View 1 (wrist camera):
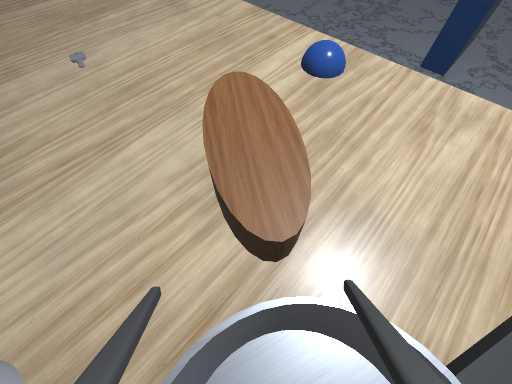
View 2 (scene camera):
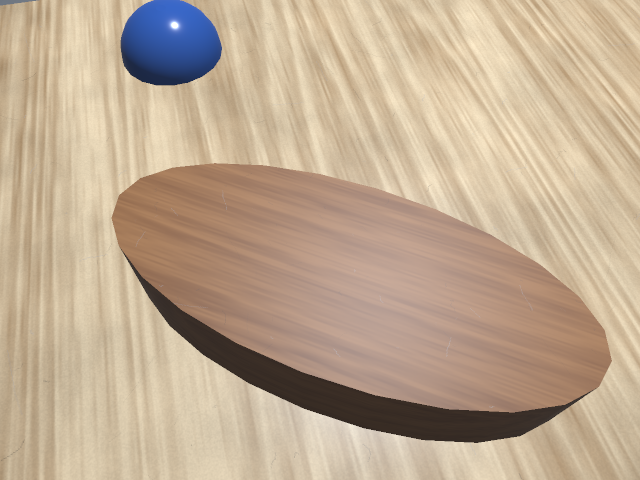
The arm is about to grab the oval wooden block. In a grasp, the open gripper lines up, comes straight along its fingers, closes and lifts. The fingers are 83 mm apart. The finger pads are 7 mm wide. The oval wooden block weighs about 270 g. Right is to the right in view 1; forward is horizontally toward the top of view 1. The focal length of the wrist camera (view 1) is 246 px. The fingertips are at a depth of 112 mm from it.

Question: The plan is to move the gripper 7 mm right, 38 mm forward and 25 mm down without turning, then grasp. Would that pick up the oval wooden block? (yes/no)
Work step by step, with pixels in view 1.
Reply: Open fingertips: (198, 233) and (331, 229)
Their height above the table: 39 mm
Way in: clear.
The fingers overlap it by 7 mm from their tips.
They meet a corner or a slope.
That's too steep for friction to hold.
Answer: no

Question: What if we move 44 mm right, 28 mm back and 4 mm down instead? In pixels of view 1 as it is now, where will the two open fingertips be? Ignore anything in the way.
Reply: (258, 366) and (461, 358)

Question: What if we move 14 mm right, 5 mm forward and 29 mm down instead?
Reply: (204, 290) and (350, 285)

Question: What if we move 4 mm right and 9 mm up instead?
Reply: (162, 286) and (359, 280)

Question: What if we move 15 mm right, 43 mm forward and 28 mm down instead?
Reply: (211, 228) and (340, 224)

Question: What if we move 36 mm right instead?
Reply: (241, 291) and (423, 284)

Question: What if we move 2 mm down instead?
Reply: (162, 292) and (342, 285)

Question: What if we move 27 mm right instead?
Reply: (220, 291) and (402, 284)

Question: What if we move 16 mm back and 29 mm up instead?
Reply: (120, 327) and (380, 317)
